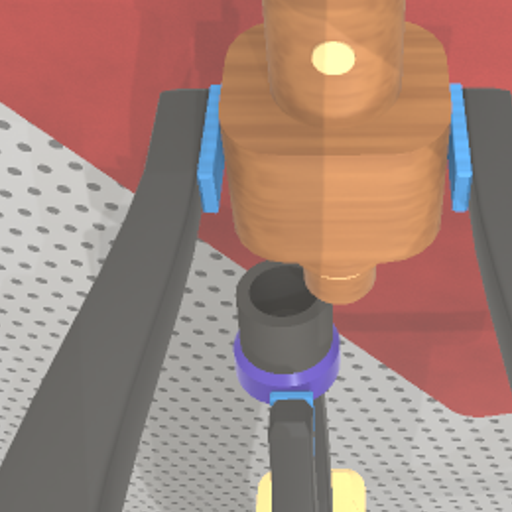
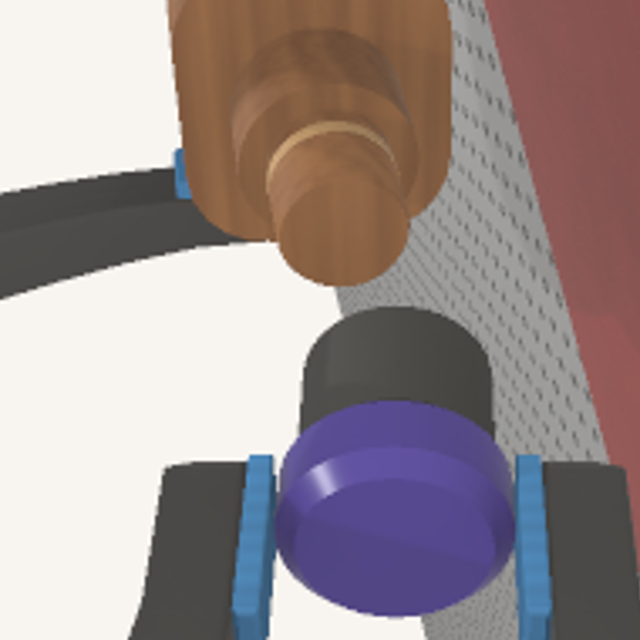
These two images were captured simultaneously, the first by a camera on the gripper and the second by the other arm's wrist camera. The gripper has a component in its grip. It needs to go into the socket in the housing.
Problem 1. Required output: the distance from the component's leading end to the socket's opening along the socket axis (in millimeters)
9.6 mm
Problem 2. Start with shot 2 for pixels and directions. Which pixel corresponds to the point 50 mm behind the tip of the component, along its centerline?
(293, 2)
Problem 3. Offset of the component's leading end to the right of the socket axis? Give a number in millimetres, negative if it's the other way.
-6.0
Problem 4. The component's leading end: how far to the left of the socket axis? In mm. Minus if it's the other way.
6.0
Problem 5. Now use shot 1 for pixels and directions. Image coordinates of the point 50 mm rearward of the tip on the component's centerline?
(335, 83)
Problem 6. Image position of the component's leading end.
(340, 275)
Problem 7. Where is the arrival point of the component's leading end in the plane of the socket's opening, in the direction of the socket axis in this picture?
(340, 310)
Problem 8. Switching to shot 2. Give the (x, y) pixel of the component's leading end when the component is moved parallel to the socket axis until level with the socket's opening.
(340, 292)
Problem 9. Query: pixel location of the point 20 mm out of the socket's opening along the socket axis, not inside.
(399, 264)
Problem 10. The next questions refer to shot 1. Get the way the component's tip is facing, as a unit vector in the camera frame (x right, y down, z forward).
[-0.01, 0.71, 0.71]
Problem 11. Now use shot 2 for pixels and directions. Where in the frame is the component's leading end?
(344, 234)
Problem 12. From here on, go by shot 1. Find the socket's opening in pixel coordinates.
(284, 290)
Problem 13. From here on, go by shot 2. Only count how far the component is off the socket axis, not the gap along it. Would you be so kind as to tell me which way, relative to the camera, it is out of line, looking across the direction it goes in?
Toward the camera
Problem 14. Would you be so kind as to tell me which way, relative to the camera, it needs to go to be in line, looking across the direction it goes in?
Away from the camera
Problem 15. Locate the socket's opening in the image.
(397, 381)
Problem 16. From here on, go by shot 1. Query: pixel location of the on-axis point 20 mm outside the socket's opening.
(280, 215)
